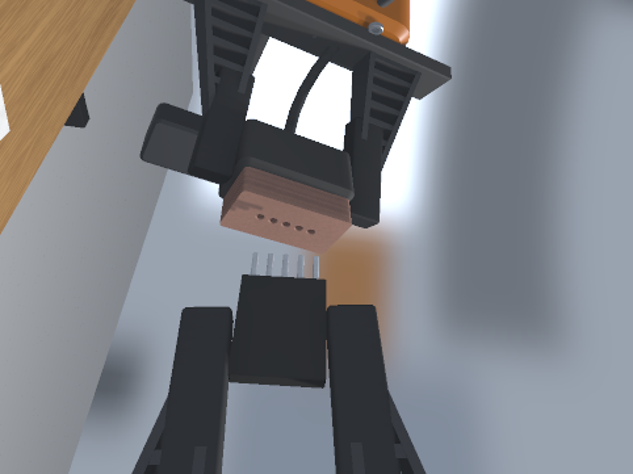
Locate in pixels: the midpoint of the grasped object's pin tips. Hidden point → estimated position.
[286, 255]
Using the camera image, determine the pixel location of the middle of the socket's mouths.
[285, 224]
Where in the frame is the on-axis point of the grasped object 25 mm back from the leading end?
[277, 374]
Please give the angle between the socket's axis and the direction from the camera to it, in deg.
56.0°
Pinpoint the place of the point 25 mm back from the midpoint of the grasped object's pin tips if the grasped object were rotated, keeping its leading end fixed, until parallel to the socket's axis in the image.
[284, 375]
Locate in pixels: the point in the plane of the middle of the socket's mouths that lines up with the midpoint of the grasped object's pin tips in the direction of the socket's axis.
[286, 224]
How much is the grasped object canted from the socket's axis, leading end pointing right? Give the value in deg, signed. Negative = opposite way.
+3.0
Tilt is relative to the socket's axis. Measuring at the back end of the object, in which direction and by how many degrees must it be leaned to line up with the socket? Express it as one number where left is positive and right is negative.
-3.0°
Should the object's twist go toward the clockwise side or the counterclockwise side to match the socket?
clockwise
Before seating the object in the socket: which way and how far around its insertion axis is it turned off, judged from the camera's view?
counterclockwise 25.9°
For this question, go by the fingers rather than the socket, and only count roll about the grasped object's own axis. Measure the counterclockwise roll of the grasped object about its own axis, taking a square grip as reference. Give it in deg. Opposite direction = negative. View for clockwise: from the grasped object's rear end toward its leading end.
0.0
